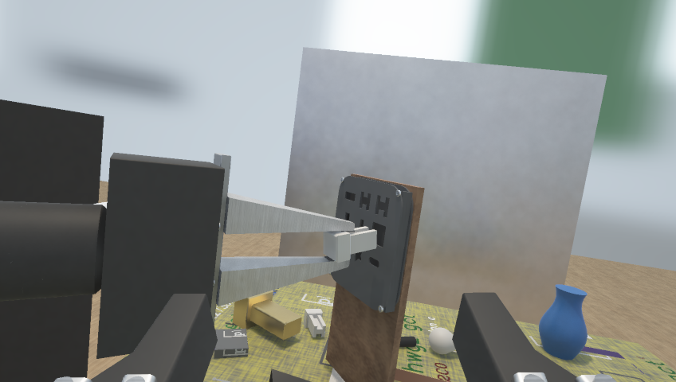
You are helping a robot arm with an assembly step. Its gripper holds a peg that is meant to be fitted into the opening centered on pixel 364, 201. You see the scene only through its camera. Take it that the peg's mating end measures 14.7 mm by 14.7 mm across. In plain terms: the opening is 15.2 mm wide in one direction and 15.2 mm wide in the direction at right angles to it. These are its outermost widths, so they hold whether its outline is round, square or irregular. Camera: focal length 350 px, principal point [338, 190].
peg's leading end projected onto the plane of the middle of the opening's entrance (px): [383, 236]
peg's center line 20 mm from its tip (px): [351, 241]
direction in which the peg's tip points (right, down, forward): [0.84, -0.09, 0.53]
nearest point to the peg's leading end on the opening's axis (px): [353, 200]
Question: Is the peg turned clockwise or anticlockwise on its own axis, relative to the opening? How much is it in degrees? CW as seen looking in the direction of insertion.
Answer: 0°
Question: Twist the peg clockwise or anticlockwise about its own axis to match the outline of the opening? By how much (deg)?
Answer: 0°
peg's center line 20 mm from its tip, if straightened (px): [350, 237]
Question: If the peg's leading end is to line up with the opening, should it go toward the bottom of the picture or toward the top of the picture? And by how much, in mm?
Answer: 31 mm up
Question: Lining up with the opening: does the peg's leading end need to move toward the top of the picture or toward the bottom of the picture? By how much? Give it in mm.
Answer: 31 mm up
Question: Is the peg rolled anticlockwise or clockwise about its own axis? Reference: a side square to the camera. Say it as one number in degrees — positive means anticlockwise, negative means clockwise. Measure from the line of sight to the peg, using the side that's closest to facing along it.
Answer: -22
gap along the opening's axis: 12 mm
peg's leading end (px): [371, 237]
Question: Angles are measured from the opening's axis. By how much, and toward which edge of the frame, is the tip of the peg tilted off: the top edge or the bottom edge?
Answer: 9° toward the top edge
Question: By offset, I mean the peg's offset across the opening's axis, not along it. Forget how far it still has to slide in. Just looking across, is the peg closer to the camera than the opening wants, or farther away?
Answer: closer
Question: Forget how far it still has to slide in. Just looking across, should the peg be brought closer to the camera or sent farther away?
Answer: farther away
